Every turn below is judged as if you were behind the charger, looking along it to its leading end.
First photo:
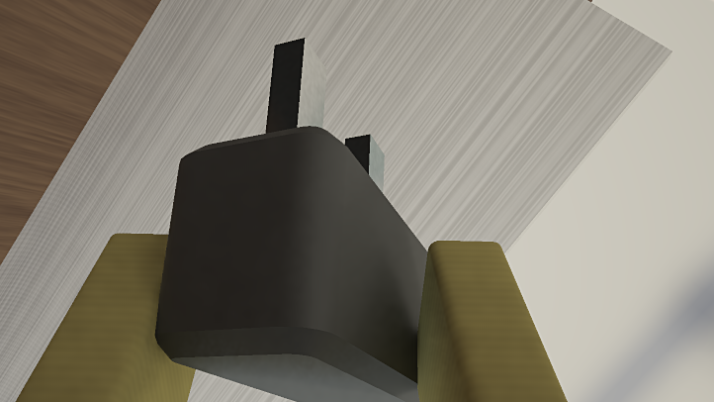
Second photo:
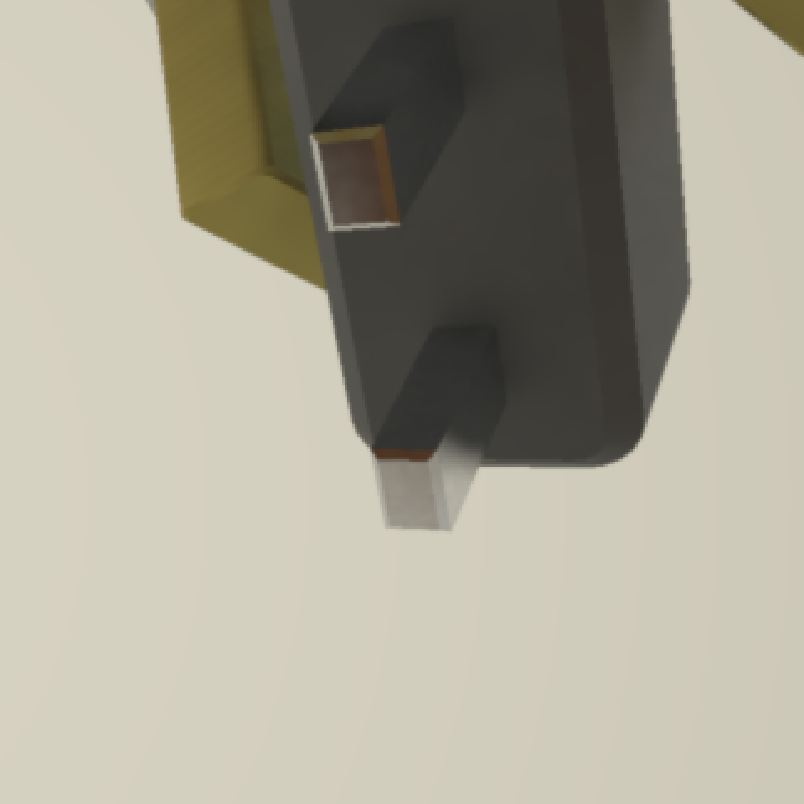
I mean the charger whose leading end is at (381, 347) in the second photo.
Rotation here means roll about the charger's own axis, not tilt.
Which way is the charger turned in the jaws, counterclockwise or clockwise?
counterclockwise
